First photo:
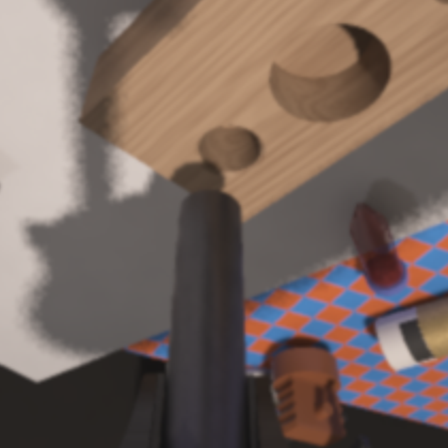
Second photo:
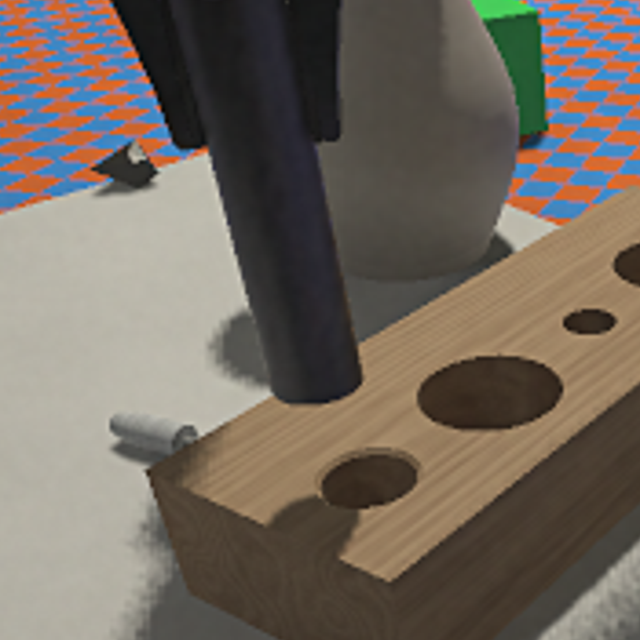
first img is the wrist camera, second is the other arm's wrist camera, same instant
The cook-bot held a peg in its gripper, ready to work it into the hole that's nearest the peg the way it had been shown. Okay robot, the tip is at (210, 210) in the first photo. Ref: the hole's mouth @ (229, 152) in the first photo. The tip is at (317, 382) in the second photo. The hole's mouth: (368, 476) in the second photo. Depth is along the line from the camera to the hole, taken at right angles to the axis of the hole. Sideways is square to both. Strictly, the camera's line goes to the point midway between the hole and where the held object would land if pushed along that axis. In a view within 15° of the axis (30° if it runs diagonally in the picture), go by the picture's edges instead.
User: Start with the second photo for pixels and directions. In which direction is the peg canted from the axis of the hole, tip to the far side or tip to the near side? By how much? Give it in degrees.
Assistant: 0°
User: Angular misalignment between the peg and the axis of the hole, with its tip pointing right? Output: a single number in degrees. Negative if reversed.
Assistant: 0
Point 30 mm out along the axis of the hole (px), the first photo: (231, 228)
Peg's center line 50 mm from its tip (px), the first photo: (206, 392)
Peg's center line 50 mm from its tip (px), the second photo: (258, 128)
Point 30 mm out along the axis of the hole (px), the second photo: (342, 351)
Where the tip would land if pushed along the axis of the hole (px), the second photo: (340, 480)
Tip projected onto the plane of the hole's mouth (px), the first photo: (211, 152)
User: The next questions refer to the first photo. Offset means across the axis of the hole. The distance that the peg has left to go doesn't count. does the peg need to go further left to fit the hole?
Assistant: no
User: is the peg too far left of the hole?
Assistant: yes
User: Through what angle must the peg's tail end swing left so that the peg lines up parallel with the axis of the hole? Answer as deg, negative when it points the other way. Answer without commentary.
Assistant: 0
